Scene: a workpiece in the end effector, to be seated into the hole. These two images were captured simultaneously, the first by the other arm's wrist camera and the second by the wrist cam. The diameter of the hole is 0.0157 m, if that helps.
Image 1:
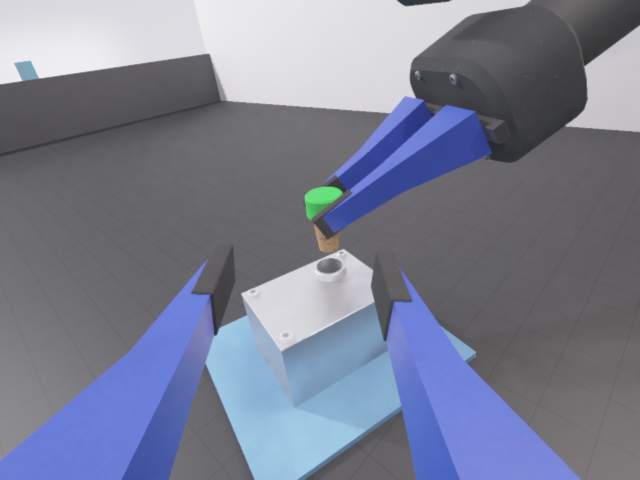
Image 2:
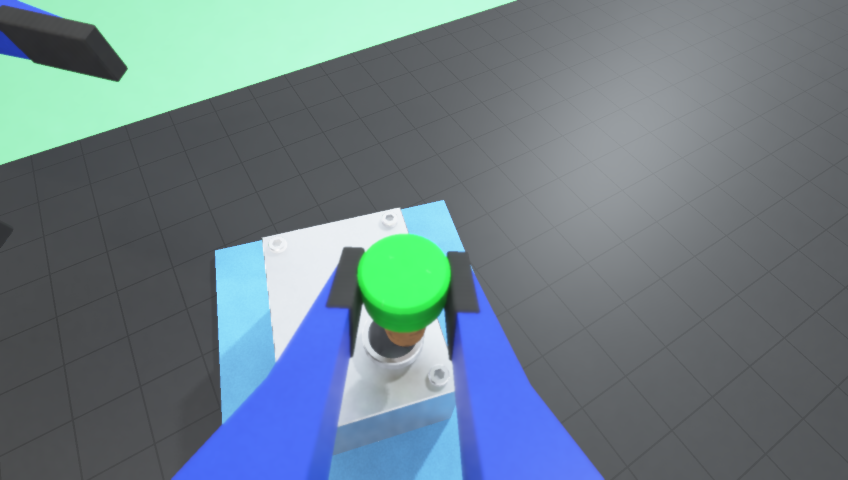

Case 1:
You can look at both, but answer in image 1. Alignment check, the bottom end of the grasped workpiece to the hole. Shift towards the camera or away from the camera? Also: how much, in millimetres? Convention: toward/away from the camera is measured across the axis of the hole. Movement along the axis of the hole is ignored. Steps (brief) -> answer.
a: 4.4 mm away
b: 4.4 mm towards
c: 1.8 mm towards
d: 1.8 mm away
Image 1: leading end at (329, 247), hole at (329, 265)
Image 2: leading end at (405, 327), hole at (393, 333)
Let g be the gap along the axis, d the offset away from image 1's camera, and s the offset to the right in image 1
s ≈ 1.0 mm
In image 1 it looks 10.7 mm out along the axis: 0.82 g + 0.57 d = 10.7
In image 2 it looks 3.8 mm across the axis (right is positive): 0.94 d - 0.34 s = 3.8
Solving: g = 10.0 mm, d = 4.4 mm
Answer: b

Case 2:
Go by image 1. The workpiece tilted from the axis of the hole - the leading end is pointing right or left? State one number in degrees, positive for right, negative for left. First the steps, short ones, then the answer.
Leading end at (329, 247)
30 mm back along its center line: (324, 200)
If it were straight, that would be at (324, 200)
The difference has a component of 0.2 px right
At about 1.84 px/mm, that's 0.2 / 1.84 = 0.1 mm
Its rear end leans asin(0.1 / 30) = 0° that way
Answer: 0

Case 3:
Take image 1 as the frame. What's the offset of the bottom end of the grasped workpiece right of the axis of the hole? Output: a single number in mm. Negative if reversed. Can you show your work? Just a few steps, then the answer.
Leading end at (329, 247), hole at (329, 265)
Gap along the axis ≈ 10.0 mm
Pushed straight in, it lands at (330, 261)
Its miss has a component of 1.8 px right
Scale that way ≈ 1.68 px/mm
Offset = 1.8 / 1.68 = 1.1 mm
Answer: 1.1
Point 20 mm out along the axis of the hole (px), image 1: (326, 236)
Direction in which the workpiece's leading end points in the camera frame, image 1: [0.10, 0.85, 0.51]
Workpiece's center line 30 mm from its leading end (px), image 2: (404, 277)
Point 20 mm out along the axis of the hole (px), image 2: (390, 306)
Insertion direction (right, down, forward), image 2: [-0.03, 0.55, 0.83]
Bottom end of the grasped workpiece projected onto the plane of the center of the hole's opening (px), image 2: (406, 339)

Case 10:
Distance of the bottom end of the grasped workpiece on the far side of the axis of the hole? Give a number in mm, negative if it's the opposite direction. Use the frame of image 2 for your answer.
-2.3

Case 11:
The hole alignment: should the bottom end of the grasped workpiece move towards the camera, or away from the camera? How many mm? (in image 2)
Away, 2.3 mm

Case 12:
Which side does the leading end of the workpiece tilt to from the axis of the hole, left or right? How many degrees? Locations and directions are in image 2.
0 degrees

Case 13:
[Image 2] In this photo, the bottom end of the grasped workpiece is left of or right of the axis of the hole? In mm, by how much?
Right, 3.8 mm
